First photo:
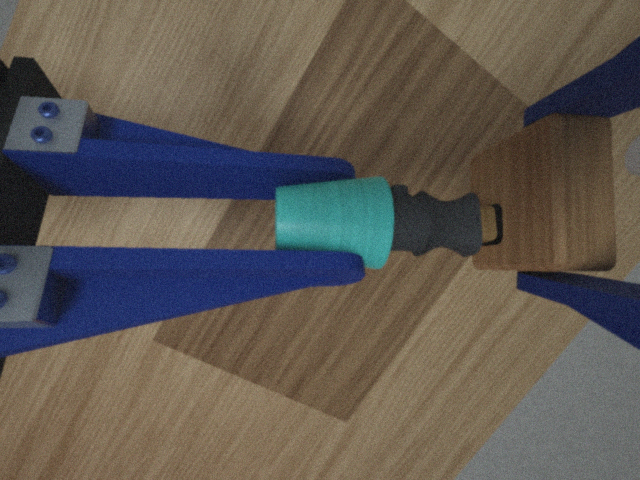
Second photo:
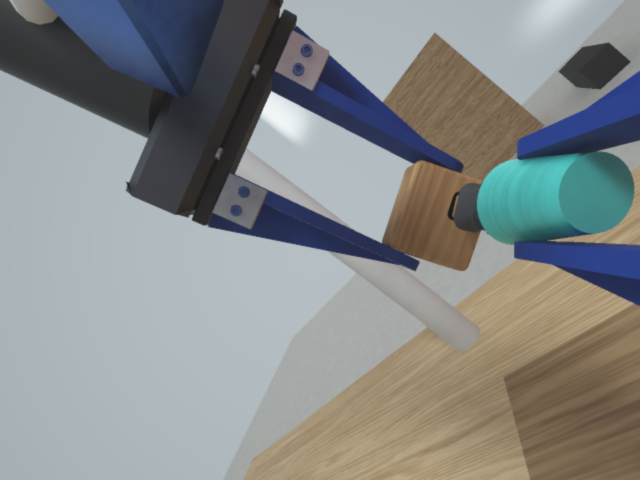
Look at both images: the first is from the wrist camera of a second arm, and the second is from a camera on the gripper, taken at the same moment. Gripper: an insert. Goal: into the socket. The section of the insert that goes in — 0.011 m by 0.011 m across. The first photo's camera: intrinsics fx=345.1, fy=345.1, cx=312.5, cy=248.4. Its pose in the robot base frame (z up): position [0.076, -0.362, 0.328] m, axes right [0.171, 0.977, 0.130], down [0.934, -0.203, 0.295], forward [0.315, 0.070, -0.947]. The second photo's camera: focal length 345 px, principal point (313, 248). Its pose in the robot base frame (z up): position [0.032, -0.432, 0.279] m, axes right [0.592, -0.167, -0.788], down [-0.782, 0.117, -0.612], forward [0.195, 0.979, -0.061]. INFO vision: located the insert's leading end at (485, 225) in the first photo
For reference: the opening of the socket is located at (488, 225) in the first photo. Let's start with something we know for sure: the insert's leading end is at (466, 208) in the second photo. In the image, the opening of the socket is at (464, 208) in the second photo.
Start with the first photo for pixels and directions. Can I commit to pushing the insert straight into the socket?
Not yet. Roll the insert 6° clockwise, as seen from its tail end. Then guide it straight in.
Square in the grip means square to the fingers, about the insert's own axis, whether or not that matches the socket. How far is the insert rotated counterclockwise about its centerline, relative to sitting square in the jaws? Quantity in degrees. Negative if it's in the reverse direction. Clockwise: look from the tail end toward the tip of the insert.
-12
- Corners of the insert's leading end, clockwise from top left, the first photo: (474, 213), (494, 205), (497, 238), (476, 244)
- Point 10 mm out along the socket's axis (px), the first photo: (459, 224)
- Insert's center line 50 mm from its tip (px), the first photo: (331, 222)
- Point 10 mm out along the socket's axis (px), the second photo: (475, 207)
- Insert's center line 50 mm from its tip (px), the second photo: (547, 198)
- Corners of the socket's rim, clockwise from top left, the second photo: (455, 190), (482, 199), (472, 226), (446, 217)
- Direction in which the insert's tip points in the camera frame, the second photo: [-0.03, -0.06, 1.00]
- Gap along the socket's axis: 1 mm
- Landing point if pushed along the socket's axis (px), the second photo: (464, 208)
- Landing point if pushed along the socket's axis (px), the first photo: (488, 225)
